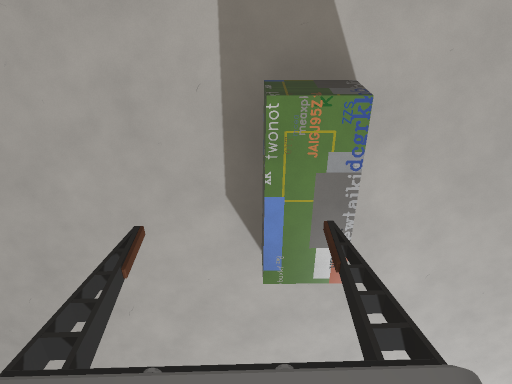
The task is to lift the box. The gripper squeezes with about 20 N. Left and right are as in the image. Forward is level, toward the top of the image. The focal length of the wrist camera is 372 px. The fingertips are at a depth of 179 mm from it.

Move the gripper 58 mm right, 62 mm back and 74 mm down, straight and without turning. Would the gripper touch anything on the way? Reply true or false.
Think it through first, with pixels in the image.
Path of the gripper's tip: (234, 227) to (318, 239)
Height above the table: 148 mm to 74 mm
Nothing is in the way.
Answer: false
